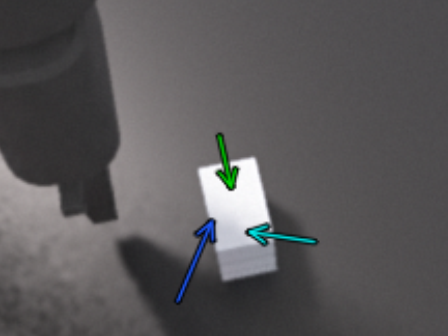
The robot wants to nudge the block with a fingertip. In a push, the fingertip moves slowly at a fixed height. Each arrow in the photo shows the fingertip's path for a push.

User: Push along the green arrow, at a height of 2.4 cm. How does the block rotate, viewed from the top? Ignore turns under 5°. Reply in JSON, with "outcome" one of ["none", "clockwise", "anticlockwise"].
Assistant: {"outcome": "none"}
